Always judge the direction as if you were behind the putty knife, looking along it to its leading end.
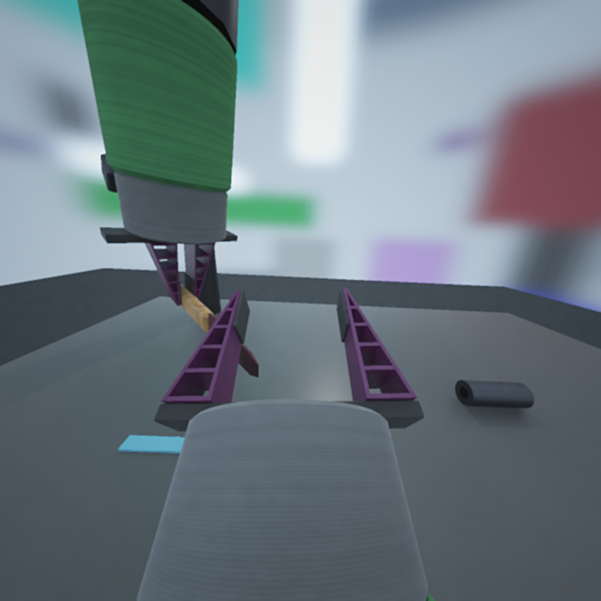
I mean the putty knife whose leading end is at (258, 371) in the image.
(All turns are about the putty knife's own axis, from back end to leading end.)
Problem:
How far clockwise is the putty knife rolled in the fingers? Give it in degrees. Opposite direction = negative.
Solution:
+6
